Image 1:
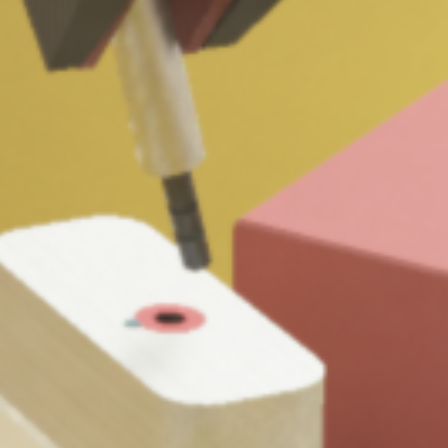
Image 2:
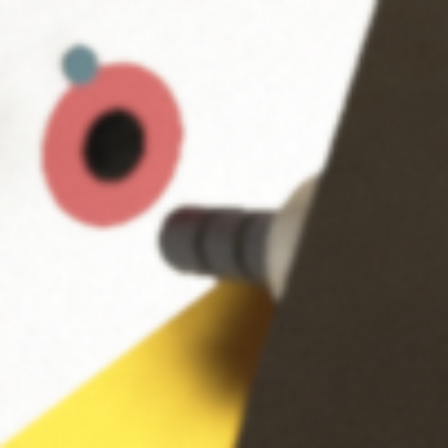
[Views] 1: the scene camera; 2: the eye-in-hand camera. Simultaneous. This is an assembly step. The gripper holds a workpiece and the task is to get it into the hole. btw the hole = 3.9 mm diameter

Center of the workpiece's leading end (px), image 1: (197, 267)
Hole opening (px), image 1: (169, 318)
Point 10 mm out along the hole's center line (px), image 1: (171, 236)
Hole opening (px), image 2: (113, 145)
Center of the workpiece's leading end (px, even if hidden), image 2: (183, 239)
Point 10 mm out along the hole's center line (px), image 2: (235, 193)
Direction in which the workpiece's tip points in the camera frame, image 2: [-0.52, -0.10, 0.85]
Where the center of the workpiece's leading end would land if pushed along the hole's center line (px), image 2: (106, 206)
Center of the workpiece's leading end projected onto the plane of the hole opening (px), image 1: (196, 320)

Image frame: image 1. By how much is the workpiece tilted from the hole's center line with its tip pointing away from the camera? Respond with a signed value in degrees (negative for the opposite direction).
6

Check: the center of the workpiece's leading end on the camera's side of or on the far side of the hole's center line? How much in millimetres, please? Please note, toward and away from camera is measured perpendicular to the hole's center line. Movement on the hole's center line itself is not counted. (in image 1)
Camera's side, 0.3 mm

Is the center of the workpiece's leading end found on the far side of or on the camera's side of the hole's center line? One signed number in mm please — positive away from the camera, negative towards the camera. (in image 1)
-0.3

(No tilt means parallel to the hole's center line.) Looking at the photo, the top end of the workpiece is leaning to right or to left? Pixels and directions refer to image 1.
left

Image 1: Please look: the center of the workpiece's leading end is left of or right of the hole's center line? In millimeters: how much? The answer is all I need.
Right, 3.0 mm

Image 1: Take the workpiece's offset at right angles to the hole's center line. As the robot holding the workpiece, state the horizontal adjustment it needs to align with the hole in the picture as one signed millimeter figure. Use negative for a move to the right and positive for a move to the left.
+3.0 mm

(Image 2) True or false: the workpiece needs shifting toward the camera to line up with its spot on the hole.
True

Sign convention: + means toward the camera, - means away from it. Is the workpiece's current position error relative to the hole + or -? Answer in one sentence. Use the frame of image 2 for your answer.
The error is -.

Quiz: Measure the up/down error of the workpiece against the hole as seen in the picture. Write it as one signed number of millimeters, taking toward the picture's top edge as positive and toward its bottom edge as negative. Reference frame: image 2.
-2.9 mm

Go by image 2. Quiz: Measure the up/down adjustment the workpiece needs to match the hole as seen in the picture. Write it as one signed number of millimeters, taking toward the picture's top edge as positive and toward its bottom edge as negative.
+2.9 mm
